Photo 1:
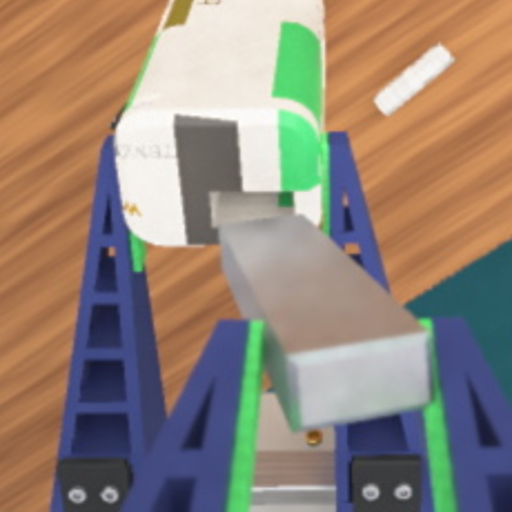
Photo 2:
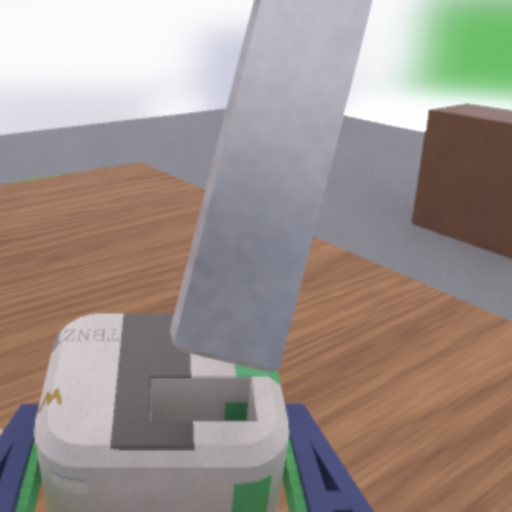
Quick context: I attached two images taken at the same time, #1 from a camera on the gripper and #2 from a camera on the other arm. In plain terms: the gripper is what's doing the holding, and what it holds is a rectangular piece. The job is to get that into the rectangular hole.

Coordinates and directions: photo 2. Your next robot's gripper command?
Tilt the rectangular piece's rear end 11° left and 30° to the near side, pivoting on its tip. Shift the rectangular piece 2.8 mm left and 0.6 mm to the near side. Then guide it straight in.
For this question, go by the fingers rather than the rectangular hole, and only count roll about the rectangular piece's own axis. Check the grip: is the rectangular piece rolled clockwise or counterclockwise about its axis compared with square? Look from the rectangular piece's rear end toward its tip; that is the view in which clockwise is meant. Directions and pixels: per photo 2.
Counterclockwise
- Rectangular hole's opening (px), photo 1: [252, 209]
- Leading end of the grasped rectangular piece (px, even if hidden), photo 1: [262, 239]
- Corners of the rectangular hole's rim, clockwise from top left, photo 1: [209, 192], [293, 191], [295, 226], [212, 227]
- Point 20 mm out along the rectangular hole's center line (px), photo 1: [243, 277]
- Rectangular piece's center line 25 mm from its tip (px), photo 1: [283, 269]
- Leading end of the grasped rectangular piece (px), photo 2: [220, 355]
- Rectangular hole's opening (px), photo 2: [202, 397]
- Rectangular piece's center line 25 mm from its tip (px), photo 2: [257, 209]
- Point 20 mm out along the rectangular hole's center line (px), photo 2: [205, 308]
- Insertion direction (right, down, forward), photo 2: [0.00, 0.87, 0.49]
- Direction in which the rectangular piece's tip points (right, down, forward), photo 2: [-0.25, 0.97, 0.01]
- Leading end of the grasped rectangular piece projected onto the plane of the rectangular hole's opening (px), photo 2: [218, 396]
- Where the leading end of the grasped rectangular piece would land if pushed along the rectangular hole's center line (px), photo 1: [265, 208]
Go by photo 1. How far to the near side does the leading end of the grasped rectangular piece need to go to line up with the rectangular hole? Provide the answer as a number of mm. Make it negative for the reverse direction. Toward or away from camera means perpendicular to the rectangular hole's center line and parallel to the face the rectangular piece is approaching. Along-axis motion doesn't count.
-0.8
